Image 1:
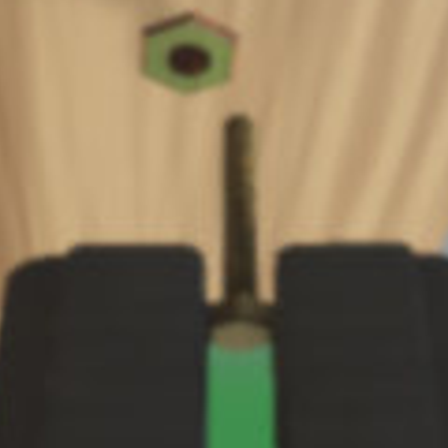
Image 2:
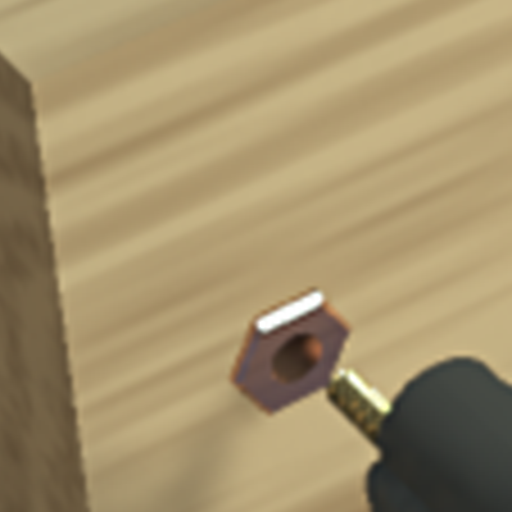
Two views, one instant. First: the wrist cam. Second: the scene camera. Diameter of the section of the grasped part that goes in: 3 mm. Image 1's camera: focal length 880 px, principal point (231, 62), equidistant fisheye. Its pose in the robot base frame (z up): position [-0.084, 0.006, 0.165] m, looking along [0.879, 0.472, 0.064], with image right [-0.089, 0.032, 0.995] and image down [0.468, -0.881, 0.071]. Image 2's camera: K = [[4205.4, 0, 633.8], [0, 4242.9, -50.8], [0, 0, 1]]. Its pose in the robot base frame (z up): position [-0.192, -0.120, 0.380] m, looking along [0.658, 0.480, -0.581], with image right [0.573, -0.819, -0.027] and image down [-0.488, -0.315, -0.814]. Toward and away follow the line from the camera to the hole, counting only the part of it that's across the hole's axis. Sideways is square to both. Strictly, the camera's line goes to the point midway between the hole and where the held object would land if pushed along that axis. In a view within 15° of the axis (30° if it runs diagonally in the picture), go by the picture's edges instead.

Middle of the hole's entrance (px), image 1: (188, 60)
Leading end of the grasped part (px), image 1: (239, 123)
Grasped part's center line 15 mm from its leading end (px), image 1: (239, 263)
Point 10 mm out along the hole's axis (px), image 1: (184, 136)
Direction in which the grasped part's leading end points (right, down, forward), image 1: [0.00, -0.68, 0.73]
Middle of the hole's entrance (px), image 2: (296, 358)
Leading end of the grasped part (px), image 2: (341, 385)
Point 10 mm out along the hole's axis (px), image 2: (366, 428)
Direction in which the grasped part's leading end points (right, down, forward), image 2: [-0.59, -0.46, 0.67]
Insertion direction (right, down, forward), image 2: [-0.59, -0.46, 0.67]
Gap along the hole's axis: 9.5 mm
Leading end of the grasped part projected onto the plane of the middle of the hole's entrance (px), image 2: (273, 319)
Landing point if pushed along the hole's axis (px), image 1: (238, 52)
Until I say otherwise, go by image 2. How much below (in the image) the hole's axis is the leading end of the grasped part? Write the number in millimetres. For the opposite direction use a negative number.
-0.9
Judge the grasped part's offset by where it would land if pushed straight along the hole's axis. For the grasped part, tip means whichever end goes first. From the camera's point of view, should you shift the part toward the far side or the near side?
The far side
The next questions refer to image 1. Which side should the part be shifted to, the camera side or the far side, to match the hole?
The far side, 1.3 mm.
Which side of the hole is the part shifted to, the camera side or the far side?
The camera side, 1.3 mm.
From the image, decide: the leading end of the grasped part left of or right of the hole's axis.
Right
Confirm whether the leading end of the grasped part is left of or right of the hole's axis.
Right
